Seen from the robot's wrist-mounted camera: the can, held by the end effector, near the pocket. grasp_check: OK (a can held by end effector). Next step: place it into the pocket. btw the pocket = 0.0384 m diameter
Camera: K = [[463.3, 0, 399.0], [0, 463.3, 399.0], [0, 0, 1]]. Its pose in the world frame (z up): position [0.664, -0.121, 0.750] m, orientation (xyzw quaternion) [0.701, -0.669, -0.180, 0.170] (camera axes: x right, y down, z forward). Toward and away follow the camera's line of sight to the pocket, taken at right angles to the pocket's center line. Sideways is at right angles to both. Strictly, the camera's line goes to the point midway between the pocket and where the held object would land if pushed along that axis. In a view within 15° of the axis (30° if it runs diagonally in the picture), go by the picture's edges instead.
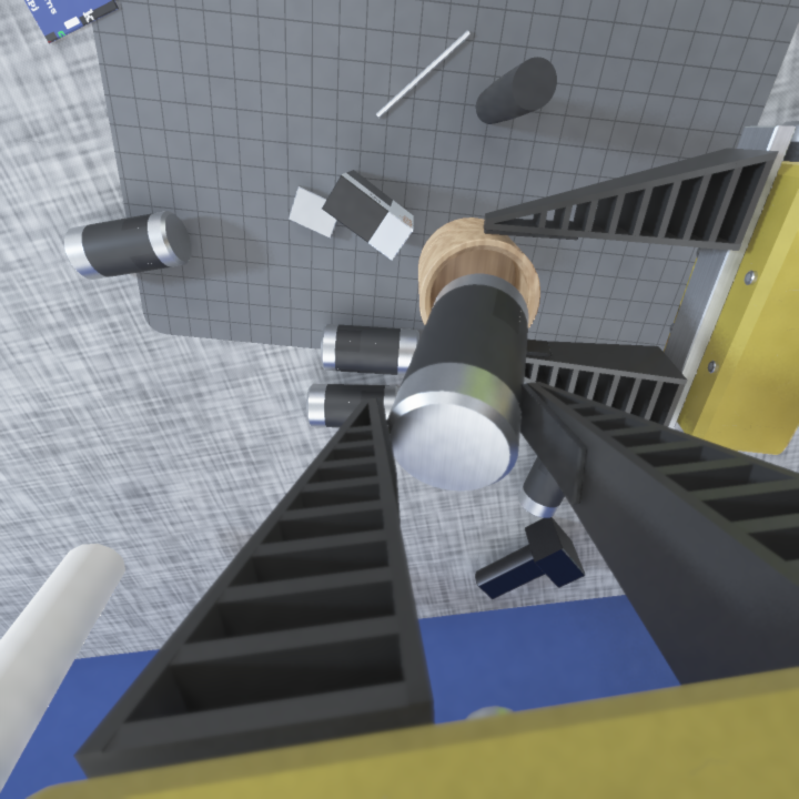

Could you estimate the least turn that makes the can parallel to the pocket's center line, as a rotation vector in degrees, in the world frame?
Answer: [13, 10, 0]

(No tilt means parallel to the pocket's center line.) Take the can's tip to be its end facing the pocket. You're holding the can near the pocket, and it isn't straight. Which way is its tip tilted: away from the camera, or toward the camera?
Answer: toward

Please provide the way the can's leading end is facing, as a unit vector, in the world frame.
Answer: [0.20, -0.22, -0.96]

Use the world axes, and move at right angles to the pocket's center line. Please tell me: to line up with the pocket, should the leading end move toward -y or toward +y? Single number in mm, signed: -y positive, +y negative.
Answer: 1.6

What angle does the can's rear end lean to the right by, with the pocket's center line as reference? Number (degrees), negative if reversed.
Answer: -16

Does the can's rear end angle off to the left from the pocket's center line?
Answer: yes

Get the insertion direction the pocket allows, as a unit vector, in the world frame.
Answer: [0.03, 0.00, -1.00]
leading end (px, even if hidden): (480, 316)
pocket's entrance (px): (479, 301)
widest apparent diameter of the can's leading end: 84 px
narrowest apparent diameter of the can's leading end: 74 px
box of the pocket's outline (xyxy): [430, 251, 529, 347]
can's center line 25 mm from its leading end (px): (470, 354)
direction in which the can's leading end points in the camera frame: [0.25, -0.62, 0.75]
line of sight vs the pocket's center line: 20°
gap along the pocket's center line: 14.5 mm
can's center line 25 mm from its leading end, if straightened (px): (490, 343)
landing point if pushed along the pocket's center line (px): (475, 303)
